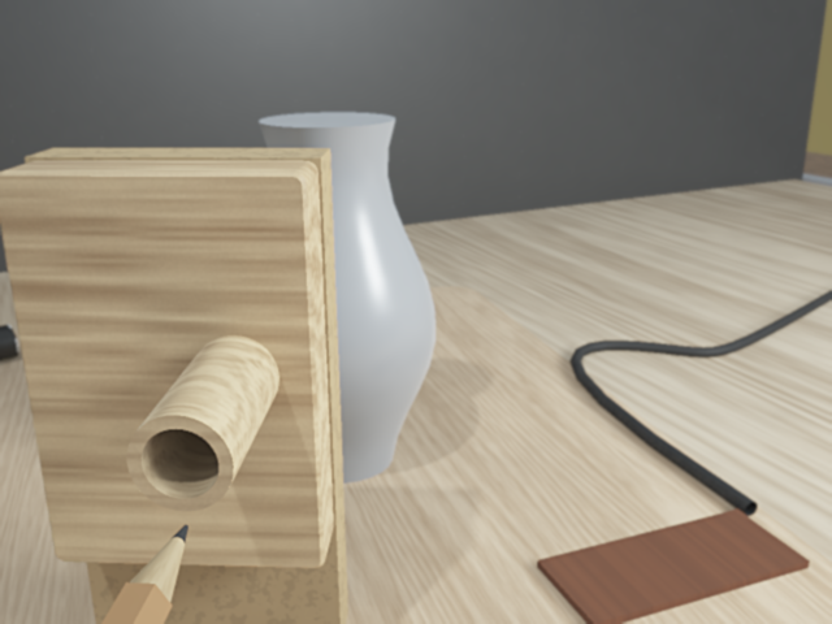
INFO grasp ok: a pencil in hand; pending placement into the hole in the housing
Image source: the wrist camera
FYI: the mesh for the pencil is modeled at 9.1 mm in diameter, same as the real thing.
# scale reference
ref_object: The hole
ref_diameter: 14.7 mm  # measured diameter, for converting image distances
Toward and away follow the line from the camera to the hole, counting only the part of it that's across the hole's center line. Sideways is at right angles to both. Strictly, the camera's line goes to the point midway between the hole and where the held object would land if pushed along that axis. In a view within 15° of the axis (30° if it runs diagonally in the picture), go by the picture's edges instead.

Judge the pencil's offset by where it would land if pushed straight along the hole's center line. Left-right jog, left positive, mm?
6.7 mm
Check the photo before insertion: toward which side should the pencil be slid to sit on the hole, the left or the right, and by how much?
The left, 6.7 mm
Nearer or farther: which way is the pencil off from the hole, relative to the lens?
Farther
